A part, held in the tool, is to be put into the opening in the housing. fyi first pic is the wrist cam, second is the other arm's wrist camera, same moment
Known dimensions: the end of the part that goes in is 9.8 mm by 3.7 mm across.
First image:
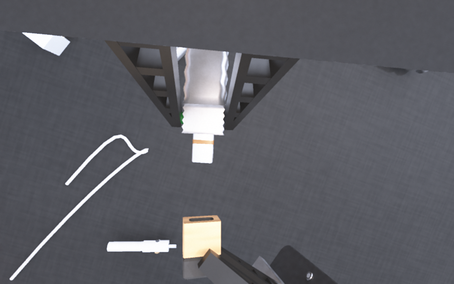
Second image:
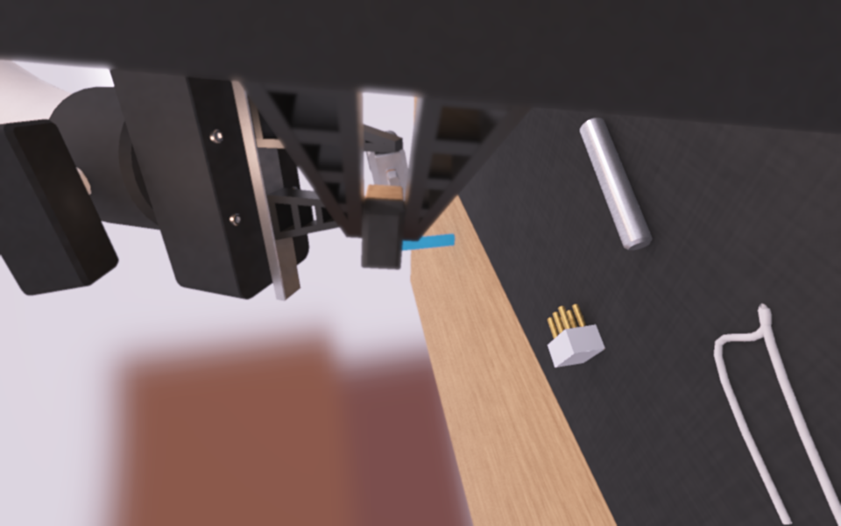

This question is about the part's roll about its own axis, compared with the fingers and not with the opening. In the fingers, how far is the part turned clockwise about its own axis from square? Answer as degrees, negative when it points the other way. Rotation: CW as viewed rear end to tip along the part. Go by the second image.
8

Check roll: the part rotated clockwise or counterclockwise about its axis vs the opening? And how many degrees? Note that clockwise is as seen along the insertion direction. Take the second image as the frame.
14 degrees clockwise

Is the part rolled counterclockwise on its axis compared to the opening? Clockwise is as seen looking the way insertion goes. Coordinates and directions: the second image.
No

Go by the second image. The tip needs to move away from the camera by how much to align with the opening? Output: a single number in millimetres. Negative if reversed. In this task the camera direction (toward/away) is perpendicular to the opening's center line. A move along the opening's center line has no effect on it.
0

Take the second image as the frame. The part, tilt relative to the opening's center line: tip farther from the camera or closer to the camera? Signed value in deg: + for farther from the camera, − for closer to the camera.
2

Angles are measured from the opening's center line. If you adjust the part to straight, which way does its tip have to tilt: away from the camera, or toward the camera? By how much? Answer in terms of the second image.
Toward the camera, 2 degrees

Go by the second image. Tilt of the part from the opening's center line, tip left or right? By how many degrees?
4 degrees right
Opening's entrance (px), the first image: (201, 219)
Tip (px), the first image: (202, 162)
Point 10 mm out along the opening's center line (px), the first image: (201, 196)
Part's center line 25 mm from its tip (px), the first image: (205, 109)
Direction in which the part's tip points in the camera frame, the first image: [-0.05, 1.00, 0.03]
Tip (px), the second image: (395, 190)
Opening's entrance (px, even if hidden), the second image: (383, 212)
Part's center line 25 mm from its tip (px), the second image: (390, 172)
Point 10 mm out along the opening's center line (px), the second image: (384, 203)
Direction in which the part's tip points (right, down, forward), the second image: [0.14, 0.43, -0.89]
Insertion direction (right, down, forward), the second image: [0.06, 0.40, -0.92]
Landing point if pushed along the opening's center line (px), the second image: (396, 211)
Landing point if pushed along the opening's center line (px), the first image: (201, 216)

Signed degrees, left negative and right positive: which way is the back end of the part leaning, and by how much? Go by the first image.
+2°

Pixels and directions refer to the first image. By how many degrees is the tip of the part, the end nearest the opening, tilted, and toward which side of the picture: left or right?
2° to the left
